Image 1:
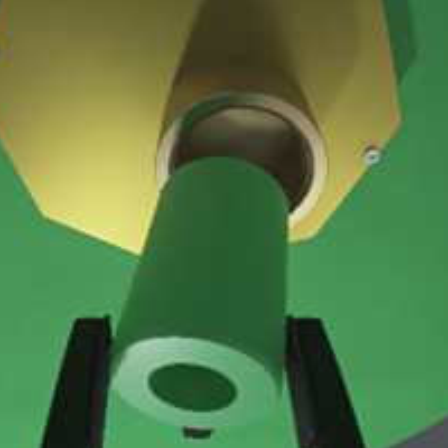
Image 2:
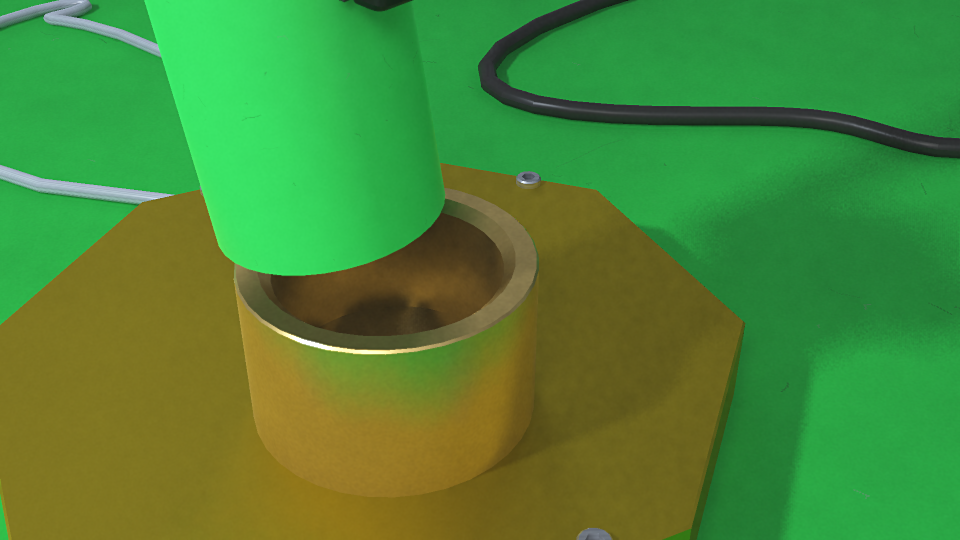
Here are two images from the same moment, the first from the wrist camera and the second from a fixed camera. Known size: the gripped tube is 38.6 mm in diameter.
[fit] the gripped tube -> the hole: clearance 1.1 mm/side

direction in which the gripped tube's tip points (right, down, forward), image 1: [0.20, -0.67, 0.71]
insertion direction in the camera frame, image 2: [0.00, 0.83, 0.56]
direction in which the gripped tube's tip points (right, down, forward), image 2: [0.13, 0.83, 0.54]
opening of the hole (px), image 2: (387, 257)

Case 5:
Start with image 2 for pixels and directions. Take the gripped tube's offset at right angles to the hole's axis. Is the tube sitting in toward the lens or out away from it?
in
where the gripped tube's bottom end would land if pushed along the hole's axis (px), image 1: (222, 192)
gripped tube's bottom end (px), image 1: (223, 212)
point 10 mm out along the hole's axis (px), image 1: (243, 191)
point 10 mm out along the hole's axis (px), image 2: (384, 208)

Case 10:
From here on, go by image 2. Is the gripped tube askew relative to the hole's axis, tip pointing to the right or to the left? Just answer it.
right

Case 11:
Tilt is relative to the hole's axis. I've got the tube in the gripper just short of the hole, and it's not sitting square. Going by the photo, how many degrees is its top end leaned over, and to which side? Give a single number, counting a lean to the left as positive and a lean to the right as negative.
7°
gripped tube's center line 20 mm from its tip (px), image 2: (305, 102)
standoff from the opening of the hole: 10.9 mm
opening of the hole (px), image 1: (242, 172)

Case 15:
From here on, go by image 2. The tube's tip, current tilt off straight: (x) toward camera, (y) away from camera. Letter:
x

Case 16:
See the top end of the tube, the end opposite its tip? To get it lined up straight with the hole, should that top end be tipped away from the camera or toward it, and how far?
Toward the camera, 2 degrees.
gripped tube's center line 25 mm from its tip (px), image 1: (213, 273)
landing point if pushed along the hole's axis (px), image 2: (335, 264)
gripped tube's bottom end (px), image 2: (331, 210)
